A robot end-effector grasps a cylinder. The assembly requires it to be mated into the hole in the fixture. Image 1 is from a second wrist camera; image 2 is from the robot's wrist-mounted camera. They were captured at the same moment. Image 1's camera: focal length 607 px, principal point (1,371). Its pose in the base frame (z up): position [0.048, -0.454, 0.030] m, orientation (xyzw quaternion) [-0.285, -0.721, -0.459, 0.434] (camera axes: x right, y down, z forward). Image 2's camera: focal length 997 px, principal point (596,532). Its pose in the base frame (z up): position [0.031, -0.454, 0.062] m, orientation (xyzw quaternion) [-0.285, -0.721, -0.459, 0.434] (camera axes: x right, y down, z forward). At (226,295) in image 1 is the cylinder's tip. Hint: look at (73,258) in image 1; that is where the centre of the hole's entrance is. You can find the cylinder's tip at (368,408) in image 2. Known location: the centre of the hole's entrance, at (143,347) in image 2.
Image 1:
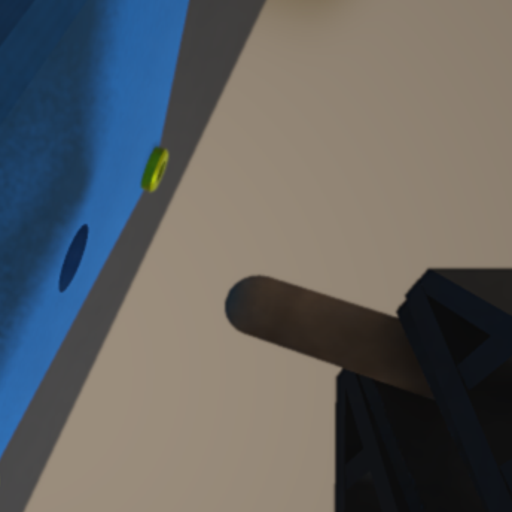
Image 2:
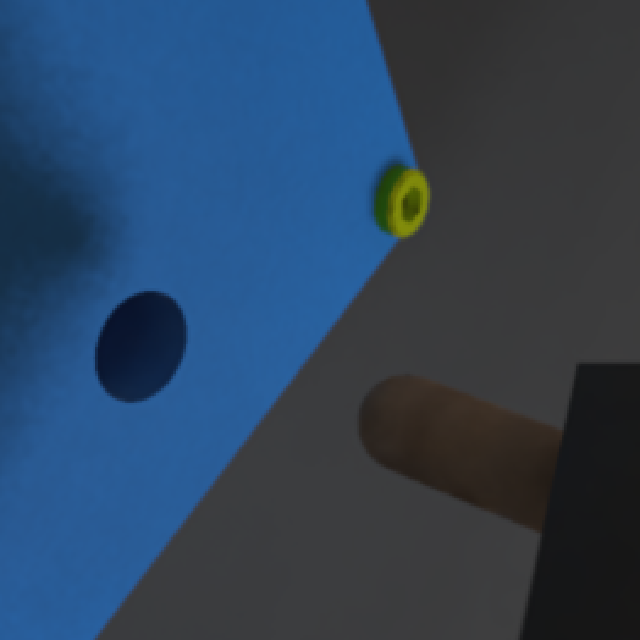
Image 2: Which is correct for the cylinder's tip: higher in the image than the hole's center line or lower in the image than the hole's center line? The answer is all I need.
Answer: higher
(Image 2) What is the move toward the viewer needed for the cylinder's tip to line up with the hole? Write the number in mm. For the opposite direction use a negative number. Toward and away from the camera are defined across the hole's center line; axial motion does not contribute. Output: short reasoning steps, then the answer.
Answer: Image 2: tip at (368,408), hole at (143,347)
Image 1: tip at (226,295), hole at (73,258)
Let g be the gap along the axis, d the offset away from image 2's camera, and s the offset downward in image 2
s ≈ -2.1 mm
In image 2 it looks 12.6 mm out along the axis: 0.75 g + 0.66 d + 0.01 s = 12.6
In image 1 it looks 15.7 mm out along the axis: 0.97 g + 0.22 d - 0.05 s = 15.7
Solving: g = 15.8 mm, d = 1.1 mm
=> 1.1
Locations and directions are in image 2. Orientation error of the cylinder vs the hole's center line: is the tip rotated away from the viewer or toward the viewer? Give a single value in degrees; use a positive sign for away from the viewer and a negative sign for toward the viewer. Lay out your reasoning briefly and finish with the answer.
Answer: If it were straight, the cylinder would be seen about 60° from end-on
It's seen about 59° from end-on
Its rear end leans 60 - 59 = 1° toward the viewer, so its tip points away from the viewer
=> 1
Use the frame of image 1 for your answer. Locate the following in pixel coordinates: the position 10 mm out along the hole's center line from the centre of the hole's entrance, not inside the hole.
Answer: (164,292)
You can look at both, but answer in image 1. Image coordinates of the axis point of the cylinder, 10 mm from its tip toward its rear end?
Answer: (330,330)
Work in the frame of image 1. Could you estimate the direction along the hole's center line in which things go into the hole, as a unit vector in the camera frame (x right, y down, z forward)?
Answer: [-0.88, -0.38, 0.27]
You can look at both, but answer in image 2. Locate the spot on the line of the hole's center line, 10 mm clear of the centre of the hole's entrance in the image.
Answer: (267,402)
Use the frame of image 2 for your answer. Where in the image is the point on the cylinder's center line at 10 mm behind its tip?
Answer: (508,464)
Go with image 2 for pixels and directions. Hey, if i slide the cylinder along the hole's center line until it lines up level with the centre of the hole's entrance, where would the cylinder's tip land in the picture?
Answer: (170,323)
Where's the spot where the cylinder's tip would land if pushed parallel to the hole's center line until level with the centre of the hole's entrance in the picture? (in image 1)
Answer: (83,244)
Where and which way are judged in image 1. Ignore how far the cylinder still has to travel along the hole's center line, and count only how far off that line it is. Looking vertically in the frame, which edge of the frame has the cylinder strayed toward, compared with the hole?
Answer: The top edge
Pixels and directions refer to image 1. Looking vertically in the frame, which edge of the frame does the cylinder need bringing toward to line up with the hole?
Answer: The bottom edge
